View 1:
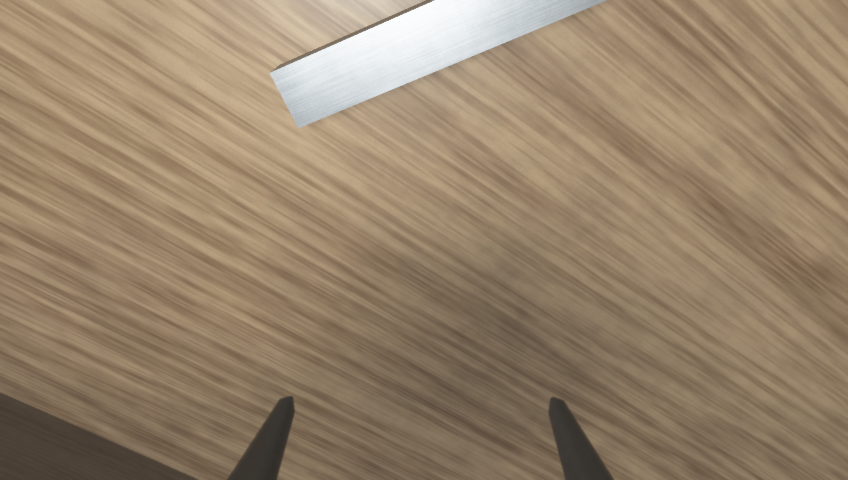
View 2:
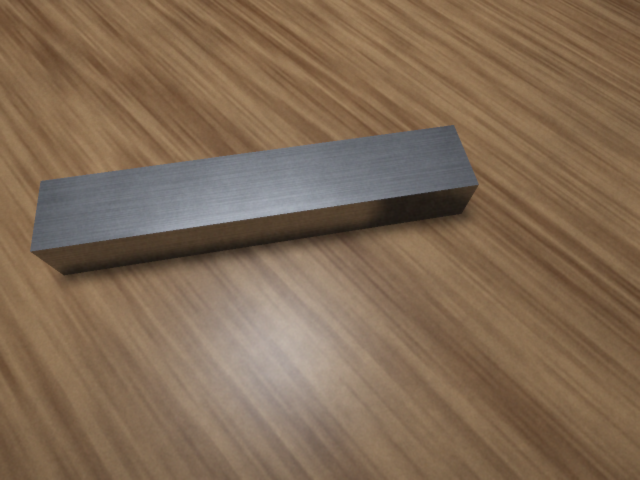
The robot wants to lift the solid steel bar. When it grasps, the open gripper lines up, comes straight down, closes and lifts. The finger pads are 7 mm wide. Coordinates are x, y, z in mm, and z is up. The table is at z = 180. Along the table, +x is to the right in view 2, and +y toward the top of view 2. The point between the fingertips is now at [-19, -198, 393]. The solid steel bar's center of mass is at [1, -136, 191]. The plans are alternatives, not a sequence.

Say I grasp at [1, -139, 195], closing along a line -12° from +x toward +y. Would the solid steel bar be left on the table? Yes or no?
Yes

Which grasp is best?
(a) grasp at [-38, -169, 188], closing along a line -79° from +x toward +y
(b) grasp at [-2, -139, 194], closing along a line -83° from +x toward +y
(b)

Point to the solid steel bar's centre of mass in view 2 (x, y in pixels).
[263, 198]

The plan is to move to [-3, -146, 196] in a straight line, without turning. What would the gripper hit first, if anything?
The solid steel bar

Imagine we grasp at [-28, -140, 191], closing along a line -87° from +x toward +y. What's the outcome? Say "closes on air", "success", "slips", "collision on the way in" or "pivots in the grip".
pivots in the grip

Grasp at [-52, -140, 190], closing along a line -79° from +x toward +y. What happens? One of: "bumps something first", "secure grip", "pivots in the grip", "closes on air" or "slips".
pivots in the grip
